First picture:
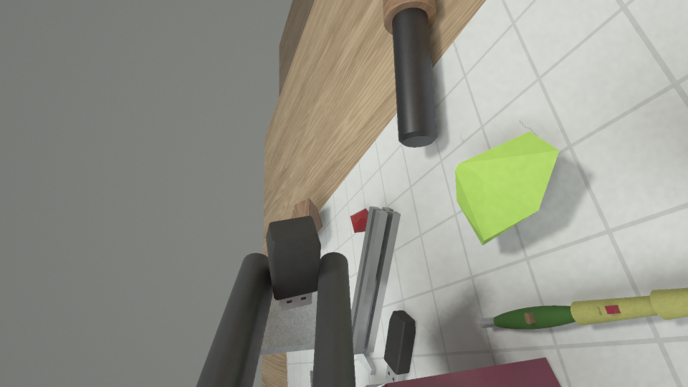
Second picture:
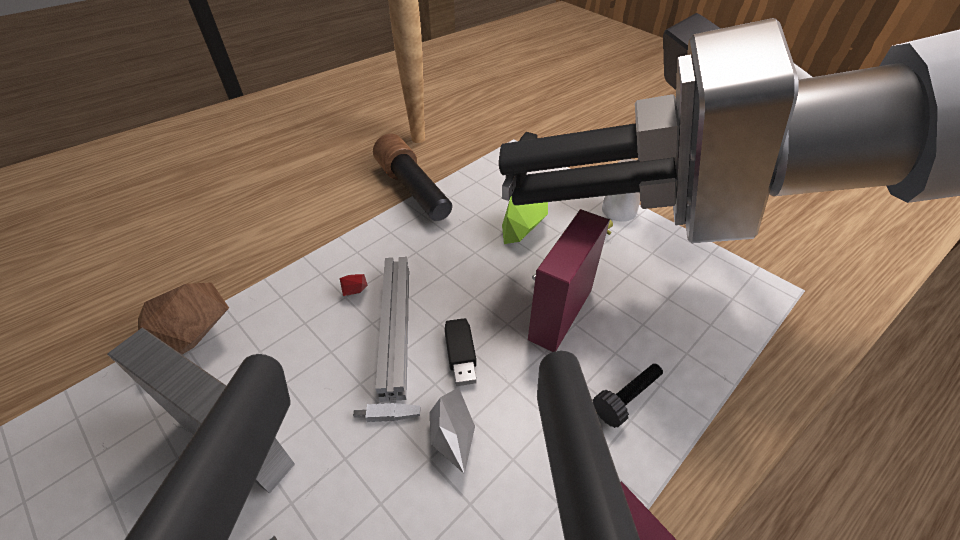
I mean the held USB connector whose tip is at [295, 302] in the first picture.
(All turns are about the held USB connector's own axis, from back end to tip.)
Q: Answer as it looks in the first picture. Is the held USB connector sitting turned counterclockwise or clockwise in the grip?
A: Counterclockwise

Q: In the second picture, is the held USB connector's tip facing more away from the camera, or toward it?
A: Toward

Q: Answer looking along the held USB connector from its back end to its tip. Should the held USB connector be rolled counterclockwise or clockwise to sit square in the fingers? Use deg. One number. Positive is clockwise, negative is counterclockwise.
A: 16

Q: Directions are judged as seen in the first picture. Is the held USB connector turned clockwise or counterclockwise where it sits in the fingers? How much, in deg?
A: 16° counterclockwise

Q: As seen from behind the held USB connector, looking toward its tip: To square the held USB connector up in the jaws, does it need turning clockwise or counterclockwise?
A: Clockwise
